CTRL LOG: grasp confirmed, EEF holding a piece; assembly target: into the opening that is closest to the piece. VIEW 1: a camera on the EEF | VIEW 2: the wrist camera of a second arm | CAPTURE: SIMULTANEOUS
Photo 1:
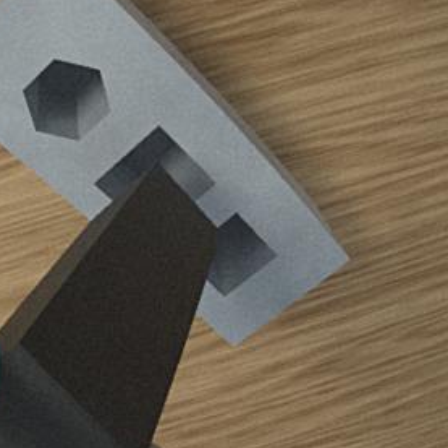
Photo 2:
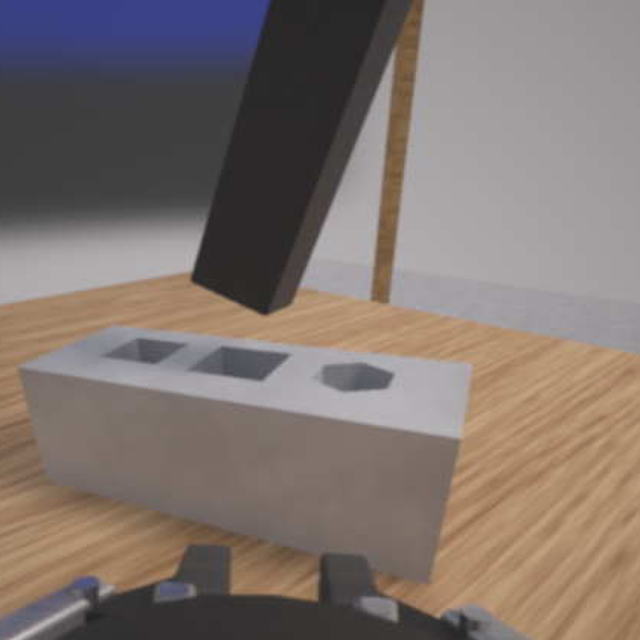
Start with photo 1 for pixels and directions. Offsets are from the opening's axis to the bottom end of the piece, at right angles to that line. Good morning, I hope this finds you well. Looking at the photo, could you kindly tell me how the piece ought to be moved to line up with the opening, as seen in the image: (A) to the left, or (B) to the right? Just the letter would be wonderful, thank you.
B
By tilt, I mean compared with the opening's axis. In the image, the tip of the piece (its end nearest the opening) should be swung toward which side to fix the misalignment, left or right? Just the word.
left
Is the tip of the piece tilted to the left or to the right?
The tip is tilted to the right.
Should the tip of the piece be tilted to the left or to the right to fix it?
The tip should be tilted to the left.
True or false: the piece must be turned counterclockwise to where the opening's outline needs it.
False
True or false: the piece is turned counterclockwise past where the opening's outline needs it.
True
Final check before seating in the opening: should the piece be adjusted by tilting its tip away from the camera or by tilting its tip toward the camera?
It should be adjusted by tilting its tip 14° toward the camera.
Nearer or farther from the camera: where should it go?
nearer
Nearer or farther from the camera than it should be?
farther
